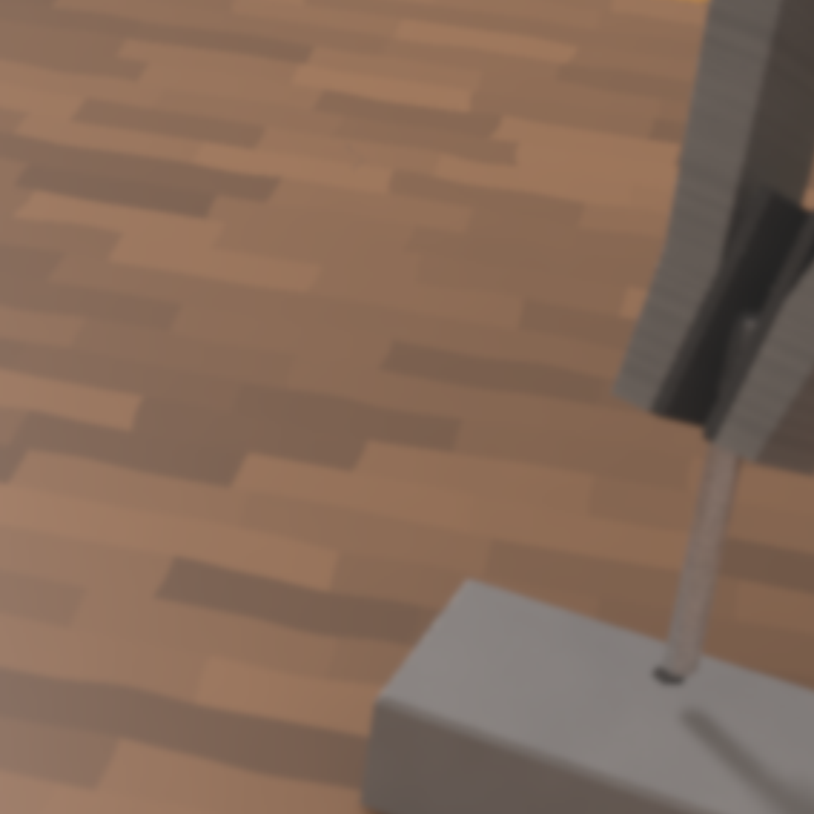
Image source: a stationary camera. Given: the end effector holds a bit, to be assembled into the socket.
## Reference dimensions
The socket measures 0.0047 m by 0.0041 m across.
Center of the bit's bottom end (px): (679, 669)
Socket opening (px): (668, 675)
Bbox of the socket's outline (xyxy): [651, 666, 686, 685]
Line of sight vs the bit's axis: 62.0°
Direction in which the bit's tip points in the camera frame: [-0.07, 0.87, 0.49]
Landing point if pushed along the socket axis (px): (673, 697)
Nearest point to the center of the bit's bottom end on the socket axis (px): (675, 648)
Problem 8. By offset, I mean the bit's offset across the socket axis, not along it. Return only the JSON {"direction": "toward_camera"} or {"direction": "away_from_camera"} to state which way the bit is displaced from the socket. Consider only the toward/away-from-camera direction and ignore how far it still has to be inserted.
{"direction": "toward_camera"}
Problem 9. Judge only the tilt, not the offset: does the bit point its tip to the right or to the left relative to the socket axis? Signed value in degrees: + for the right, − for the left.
1.0
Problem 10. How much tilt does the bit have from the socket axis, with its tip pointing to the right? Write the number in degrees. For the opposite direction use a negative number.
1.0
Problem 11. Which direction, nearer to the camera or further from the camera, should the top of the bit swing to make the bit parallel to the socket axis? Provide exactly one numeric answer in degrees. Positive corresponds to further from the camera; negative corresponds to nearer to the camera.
-6.9
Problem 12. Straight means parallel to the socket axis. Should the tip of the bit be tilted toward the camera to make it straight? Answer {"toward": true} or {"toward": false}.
{"toward": false}
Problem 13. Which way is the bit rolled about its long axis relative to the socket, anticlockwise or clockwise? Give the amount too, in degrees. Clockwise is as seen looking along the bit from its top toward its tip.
Unclear from this view: somewhere between 41.0° clockwise and 7.0° clockwise. I'd look again from closer, or from another side.
